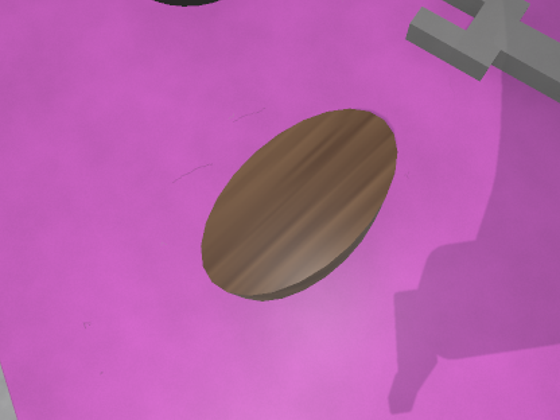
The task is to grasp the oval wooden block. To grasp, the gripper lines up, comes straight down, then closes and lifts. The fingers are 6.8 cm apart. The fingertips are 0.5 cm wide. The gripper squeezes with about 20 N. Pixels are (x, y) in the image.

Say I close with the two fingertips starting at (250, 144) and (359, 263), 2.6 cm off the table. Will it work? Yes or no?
Yes
